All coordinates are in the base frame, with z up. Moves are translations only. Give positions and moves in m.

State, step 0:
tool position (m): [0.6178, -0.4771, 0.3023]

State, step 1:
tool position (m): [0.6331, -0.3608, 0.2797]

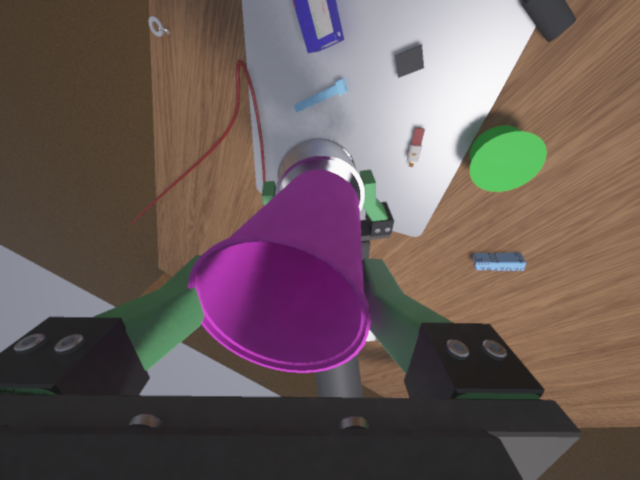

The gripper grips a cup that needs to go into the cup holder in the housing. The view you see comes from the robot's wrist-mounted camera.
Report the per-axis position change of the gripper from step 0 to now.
[0.0153, 0.1163, -0.0226]
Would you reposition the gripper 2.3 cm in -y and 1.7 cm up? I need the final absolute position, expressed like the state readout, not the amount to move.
[0.6331, -0.3838, 0.2967]
